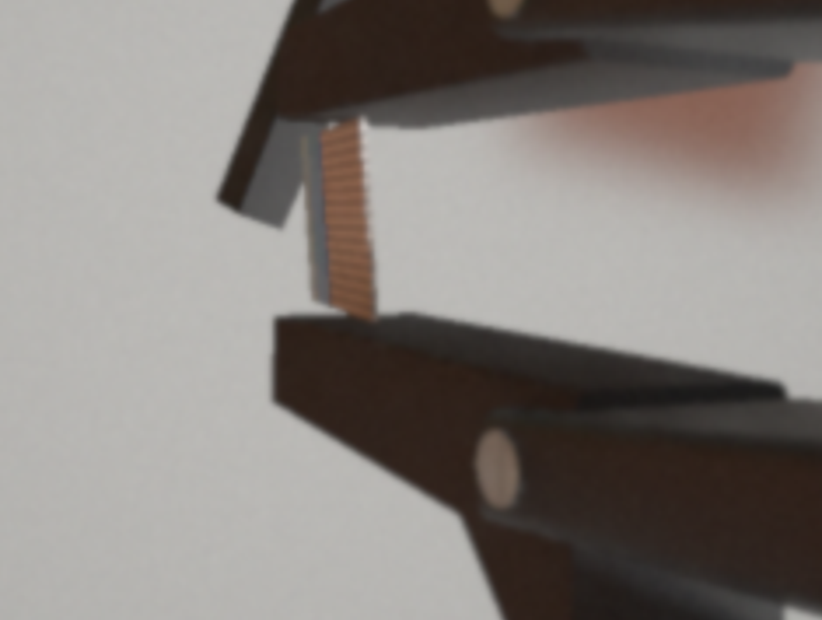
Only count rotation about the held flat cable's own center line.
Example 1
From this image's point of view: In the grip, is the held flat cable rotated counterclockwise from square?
yes
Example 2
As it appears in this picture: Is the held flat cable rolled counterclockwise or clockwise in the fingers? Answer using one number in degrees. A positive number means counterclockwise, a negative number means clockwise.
5.1
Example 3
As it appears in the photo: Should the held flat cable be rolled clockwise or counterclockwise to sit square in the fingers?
clockwise
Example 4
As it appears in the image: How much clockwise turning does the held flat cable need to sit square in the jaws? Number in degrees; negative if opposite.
5.1
